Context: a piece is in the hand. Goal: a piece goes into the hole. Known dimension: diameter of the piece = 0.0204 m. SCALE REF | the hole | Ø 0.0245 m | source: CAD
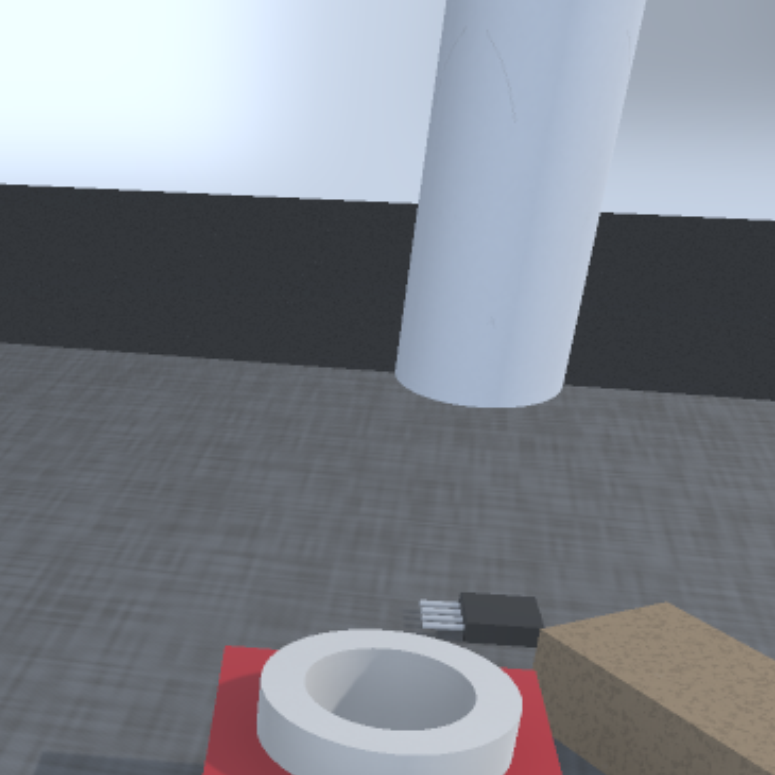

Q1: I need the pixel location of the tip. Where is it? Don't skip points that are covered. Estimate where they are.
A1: (477, 377)

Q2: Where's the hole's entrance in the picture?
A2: (389, 687)

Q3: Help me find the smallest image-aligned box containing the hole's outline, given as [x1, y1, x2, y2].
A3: [304, 648, 476, 730]

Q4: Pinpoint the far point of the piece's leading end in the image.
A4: (481, 350)

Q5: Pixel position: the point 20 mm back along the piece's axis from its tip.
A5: (507, 209)

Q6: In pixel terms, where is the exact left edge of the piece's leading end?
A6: (395, 370)

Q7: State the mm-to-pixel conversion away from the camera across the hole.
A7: 3.3

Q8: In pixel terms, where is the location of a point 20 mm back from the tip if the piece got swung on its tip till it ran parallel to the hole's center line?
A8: (506, 206)

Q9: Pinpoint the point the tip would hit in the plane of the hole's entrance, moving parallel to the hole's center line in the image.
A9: (425, 691)

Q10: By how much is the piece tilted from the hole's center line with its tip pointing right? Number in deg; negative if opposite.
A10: -0.5

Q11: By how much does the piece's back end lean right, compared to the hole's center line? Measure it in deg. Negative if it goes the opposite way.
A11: 0.5

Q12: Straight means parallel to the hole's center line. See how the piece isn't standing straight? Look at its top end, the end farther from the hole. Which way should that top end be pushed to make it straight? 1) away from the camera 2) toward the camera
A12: 1

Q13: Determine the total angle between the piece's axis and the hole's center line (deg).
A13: 4.0°
